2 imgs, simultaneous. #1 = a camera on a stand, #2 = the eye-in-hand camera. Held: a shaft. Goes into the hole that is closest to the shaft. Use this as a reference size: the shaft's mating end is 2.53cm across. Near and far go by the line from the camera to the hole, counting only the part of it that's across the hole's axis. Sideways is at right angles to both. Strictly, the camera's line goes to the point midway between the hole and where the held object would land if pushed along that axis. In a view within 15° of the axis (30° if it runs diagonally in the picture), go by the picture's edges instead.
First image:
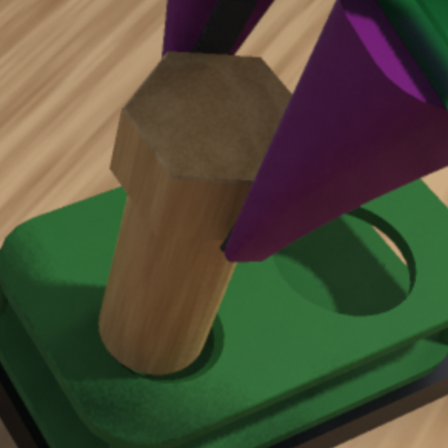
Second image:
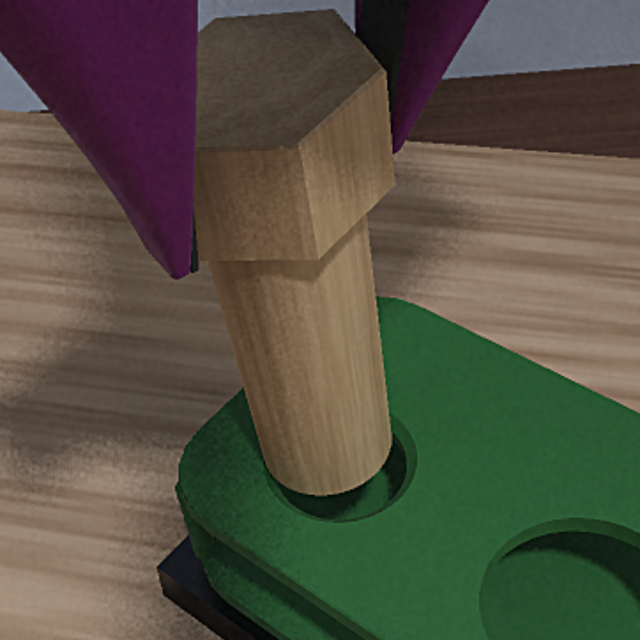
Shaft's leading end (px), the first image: (151, 327)
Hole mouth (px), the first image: (161, 329)
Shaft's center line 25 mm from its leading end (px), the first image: (169, 270)
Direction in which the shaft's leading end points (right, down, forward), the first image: [0.00, 0.55, 0.84]
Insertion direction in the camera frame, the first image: [-0.04, 0.60, 0.80]
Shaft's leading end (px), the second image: (326, 442)
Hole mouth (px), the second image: (339, 458)
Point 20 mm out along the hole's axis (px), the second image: (334, 390)
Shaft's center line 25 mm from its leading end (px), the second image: (308, 353)
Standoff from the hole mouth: 2.5 mm
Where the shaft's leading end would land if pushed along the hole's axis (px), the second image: (327, 450)
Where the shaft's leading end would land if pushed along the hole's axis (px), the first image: (149, 333)
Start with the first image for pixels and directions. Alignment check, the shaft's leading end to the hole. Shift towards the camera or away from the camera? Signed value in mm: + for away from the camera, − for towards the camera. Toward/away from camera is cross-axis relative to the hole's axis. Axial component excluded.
2.3
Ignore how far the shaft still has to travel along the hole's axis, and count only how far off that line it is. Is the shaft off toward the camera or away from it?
toward
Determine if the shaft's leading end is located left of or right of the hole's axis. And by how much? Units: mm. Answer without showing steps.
2.3 mm left
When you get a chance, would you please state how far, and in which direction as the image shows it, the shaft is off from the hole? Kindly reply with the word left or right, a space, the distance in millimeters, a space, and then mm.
left 2.3 mm
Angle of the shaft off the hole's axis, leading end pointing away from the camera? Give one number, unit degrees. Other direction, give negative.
4
